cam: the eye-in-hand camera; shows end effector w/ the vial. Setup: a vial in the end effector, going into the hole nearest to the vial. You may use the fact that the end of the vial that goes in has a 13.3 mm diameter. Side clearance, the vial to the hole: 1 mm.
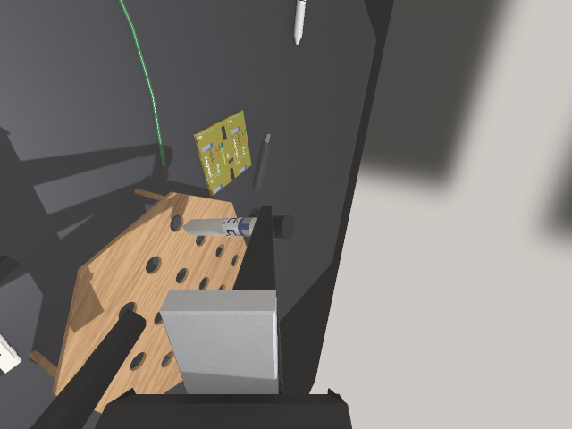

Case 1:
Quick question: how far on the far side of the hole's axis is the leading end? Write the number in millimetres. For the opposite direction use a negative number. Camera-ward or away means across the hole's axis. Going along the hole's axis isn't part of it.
-6.1
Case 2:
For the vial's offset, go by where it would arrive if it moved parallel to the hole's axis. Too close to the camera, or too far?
Too close.
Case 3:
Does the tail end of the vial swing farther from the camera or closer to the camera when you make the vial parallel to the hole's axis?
Farther
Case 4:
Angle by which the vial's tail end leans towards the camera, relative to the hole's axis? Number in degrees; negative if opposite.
12.5
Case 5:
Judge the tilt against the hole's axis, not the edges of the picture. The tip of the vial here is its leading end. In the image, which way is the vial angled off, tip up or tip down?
Tip down
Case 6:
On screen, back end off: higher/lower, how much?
Higher, 11.7°
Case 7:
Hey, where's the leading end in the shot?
(184, 227)
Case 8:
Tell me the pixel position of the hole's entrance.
(177, 223)
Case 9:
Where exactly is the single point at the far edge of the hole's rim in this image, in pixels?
(183, 225)
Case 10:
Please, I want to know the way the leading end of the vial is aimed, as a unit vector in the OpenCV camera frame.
[-0.84, 0.03, 0.54]
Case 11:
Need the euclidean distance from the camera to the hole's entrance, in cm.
25.6 cm
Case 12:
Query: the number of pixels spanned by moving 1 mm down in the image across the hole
1.1
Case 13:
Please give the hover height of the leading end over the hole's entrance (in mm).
14.1
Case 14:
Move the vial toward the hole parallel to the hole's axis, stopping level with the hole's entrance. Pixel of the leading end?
(172, 223)
